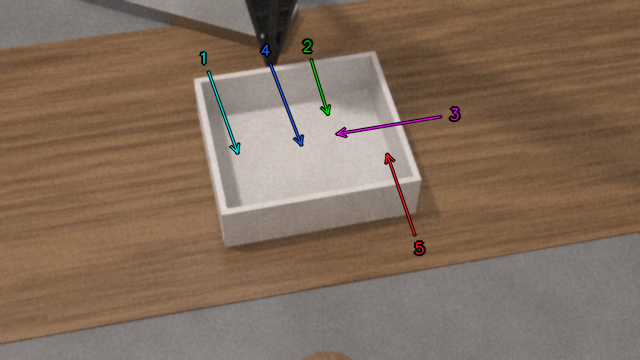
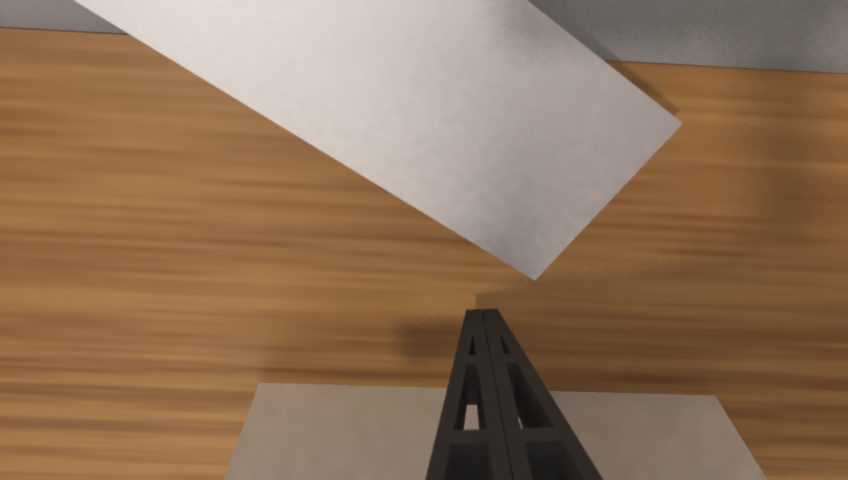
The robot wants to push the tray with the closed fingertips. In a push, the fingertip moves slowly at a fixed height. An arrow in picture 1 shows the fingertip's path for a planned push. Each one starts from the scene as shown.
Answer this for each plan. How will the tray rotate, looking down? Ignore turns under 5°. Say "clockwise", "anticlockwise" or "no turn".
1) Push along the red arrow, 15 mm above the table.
anticlockwise
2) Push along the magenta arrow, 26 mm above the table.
no turn
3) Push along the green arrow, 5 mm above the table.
clockwise
